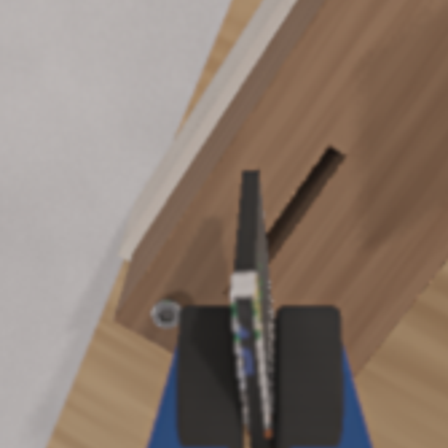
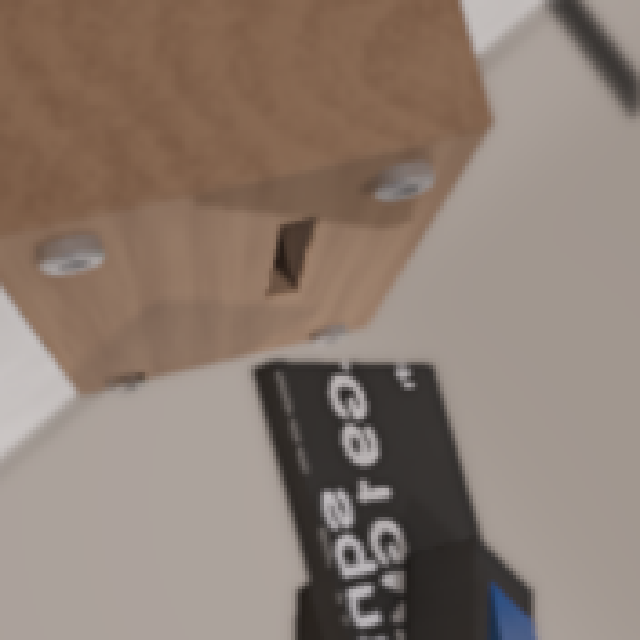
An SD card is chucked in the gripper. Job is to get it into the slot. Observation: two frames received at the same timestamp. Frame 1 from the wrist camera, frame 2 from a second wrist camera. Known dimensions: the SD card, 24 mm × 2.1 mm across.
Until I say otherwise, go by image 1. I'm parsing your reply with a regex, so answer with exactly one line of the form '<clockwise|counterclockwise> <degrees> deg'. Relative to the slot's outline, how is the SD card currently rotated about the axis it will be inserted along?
counterclockwise 38 deg

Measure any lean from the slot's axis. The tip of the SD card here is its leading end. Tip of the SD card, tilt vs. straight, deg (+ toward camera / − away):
2°

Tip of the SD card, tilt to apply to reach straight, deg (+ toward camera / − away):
-2°

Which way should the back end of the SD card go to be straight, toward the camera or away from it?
Toward the camera, by 2°.

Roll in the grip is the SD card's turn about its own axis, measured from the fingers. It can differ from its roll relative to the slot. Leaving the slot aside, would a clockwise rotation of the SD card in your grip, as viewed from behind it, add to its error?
No

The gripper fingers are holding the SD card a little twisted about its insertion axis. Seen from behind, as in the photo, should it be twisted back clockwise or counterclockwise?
Clockwise

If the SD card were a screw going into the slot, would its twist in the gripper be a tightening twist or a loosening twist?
It would be a loosening twist of 5 degrees.

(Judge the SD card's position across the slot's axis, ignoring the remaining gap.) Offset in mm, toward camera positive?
-0.8 mm

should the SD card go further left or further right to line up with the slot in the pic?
further right

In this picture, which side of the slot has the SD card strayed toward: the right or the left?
It has strayed toward the left.

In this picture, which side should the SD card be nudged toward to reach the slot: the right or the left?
It should be nudged toward the right.
